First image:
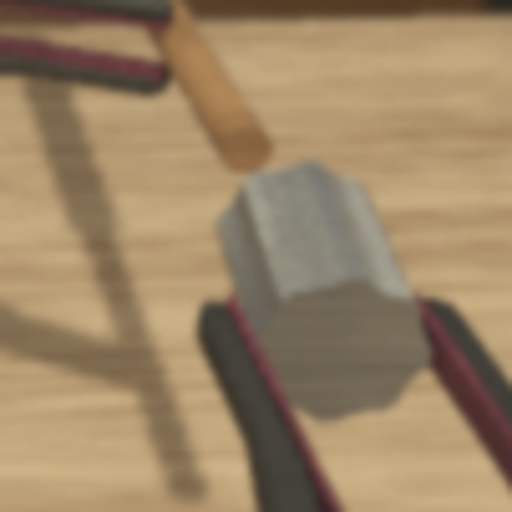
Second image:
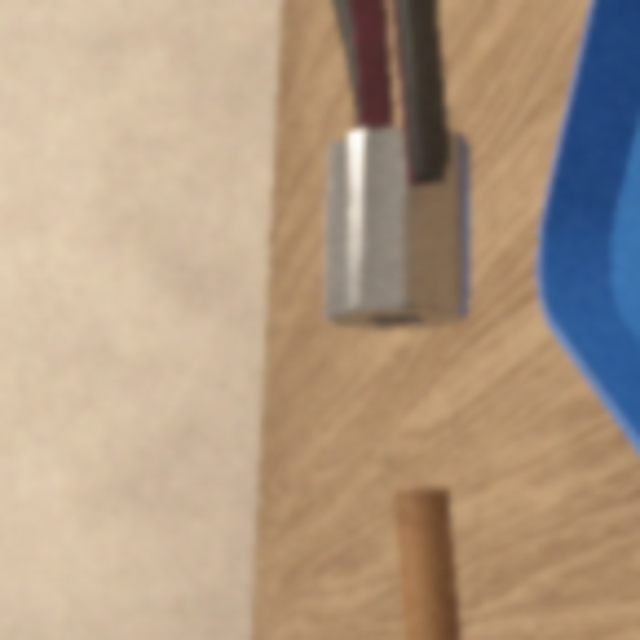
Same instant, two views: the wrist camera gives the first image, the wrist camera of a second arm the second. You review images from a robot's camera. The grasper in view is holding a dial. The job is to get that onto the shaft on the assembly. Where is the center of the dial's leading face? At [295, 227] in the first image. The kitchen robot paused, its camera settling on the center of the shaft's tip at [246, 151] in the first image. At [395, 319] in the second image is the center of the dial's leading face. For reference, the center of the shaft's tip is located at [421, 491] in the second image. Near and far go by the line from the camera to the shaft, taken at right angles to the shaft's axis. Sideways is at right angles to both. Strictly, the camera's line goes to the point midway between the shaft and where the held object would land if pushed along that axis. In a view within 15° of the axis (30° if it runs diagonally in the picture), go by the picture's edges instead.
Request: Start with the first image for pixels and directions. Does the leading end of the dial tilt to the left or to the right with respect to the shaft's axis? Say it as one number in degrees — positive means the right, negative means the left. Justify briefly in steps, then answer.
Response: Leading end at [295, 227]
10 mm back along its center line: [316, 286]
If it were straight, that would be at [328, 281]
The difference has a component of 12.9 px to the left
At about 10.79 px/mm, that's 12.9 / 10.79 = 1.2 mm
Its tail end leans asin(1.2 / 10) = 7° that way, so its leading end points to the right
Final answer: 7
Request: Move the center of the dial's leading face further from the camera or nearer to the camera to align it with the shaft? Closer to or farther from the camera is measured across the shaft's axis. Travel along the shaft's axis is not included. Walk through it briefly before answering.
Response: The first image: leading end at [295, 227], shaft at [246, 151]
The second image: leading end at [395, 319], shaft at [421, 491]
Let g be the gap along the axis, d the offset away from the first image's camera, and s the offset to the right in the first image
s ≈ 0.1 mm
In the first image it looks 8.8 mm out along the axis: 0.53 g + 0.85 d = 8.8
In the second image it looks 19.6 mm out along the axis: 0.99 g - 0.1 d - 0.09 s = 19.6
Solving: g = 19.6 mm, d = -1.9 mm
Final answer: Further
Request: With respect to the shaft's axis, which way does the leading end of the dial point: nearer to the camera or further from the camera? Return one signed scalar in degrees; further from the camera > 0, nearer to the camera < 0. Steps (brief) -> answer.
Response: Leading end at [295, 227]
10 mm back along its center line: [316, 286]
If it were straight, that would be at [328, 281]
The difference has a component of 0.2 px further from the camera
At about 8.93 px/mm, that's 0.2 / 8.93 = 0.0 mm
Its tail end leans asin(0.0 / 10) = 0° that way
Final answer: 0
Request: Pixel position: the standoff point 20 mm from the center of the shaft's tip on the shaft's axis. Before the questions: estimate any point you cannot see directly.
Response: [303, 243]
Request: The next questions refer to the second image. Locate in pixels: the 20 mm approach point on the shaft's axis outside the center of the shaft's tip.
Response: [407, 317]
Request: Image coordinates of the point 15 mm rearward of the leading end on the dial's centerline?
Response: [397, 188]
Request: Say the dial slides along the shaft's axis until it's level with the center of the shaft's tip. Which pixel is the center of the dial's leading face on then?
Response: [408, 491]
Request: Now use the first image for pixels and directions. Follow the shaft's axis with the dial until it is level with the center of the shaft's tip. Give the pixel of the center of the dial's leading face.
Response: [239, 138]
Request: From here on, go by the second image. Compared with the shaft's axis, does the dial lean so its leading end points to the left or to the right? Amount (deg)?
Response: Left, 5°
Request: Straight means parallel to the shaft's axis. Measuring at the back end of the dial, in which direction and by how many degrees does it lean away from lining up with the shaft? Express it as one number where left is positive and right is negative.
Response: -5°
